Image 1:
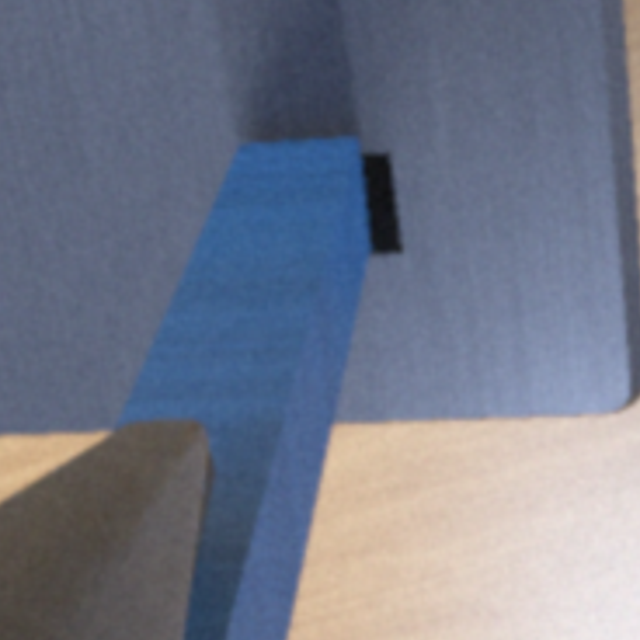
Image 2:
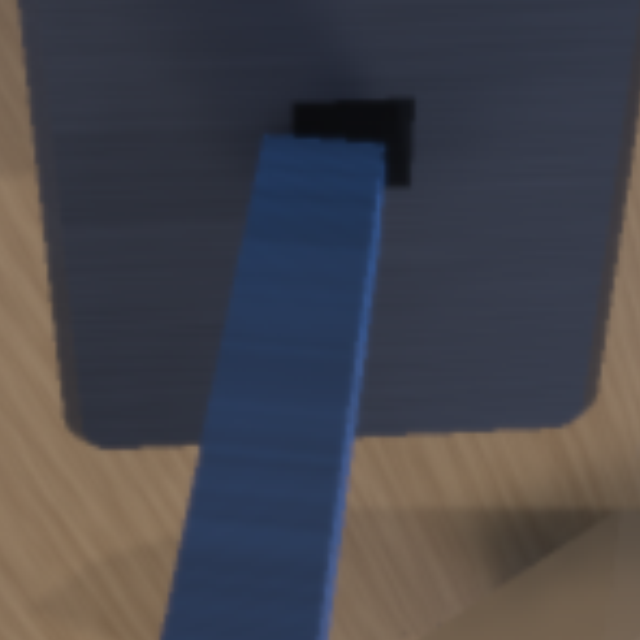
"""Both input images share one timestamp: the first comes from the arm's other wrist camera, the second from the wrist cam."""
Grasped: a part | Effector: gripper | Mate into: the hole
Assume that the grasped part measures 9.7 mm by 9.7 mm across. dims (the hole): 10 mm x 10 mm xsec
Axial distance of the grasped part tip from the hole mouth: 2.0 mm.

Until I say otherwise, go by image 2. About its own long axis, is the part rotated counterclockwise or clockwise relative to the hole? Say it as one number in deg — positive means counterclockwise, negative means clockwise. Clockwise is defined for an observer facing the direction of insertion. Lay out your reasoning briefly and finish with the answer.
Across its tip, its midline runs from [264, 177] to [382, 187]
Matched to the hole, that would run from [264, 177] to [382, 187]
So it's rolled about 0°
Answer: 0

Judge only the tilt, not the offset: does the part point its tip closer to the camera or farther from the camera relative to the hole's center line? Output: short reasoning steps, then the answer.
If it were straight, the part would be seen about 43° from end-on
It's seen about 42° from end-on
Its rear end leans 43 - 42 = 1° closer to the camera, so its tip points farther from the camera
Answer: Farther

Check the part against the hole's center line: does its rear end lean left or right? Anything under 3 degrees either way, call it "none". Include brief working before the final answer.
Tip at [323, 182]
30 mm back along its center line: [276, 466]
If it were straight, that would be at [356, 471]
The difference has a component of 79.1 px left
At about 14.18 px/mm, that's 79.1 / 14.18 = 5.6 mm
Its rear end leans asin(5.6 / 30) = 11° that way, so its tip points right
Answer: Left

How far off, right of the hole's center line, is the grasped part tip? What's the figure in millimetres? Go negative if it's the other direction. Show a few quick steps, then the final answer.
Tip at [323, 182], hole at [352, 146]
Gap along the axis ≈ 2.0 mm
Pushed straight in, it lands at [321, 166]
Its miss has a component of 33.3 px left
Scale that way ≈ 12.11 px/mm
Offset = 33.3 / 12.11 = 2.7 mm
Answer: -2.7

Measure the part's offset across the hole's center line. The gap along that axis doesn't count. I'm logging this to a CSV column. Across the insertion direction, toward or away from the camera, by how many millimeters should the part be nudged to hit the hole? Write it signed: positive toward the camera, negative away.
1.9

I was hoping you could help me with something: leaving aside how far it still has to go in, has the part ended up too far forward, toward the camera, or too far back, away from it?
back
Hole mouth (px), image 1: [337, 206]
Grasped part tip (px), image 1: [305, 196]
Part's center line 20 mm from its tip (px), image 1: [267, 316]
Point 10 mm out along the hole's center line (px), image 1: [324, 283]
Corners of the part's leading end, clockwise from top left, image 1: [239, 143], [358, 136], [370, 249], [252, 255]
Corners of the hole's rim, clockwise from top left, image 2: [291, 102], [415, 97], [410, 187], [291, 193]
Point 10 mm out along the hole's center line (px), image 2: [363, 230]
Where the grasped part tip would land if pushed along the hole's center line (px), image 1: [308, 182]

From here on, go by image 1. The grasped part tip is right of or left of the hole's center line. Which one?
Left

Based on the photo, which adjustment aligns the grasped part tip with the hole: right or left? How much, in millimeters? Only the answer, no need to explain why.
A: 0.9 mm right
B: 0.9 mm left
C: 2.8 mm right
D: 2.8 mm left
C
